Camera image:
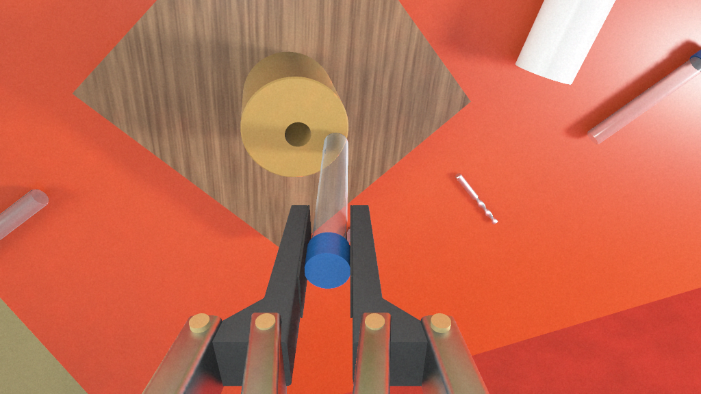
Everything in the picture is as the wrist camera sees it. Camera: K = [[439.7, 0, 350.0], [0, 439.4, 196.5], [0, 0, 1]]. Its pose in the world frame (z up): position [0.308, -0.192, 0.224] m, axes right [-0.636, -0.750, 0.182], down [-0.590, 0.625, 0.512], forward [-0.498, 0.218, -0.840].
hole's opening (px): (298, 134)
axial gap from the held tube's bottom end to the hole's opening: 1.1 mm
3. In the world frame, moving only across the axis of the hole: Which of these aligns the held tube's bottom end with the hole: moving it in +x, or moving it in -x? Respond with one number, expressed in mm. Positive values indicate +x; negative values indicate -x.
+15.4
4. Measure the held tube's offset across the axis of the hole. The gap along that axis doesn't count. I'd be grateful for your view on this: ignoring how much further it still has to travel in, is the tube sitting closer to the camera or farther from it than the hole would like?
farther
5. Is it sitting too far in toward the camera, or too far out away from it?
Too far out away from it
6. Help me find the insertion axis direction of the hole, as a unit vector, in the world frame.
[0.00, 0.00, -1.00]
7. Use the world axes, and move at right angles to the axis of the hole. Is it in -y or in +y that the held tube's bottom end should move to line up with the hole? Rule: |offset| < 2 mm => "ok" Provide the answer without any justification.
+y
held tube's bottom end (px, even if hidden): (336, 143)
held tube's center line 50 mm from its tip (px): (332, 198)
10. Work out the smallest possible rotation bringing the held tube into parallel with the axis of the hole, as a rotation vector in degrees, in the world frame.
[8, -7, 0]
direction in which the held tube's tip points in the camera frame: [0.00, -0.52, 0.85]
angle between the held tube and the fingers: 0°
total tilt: 11°
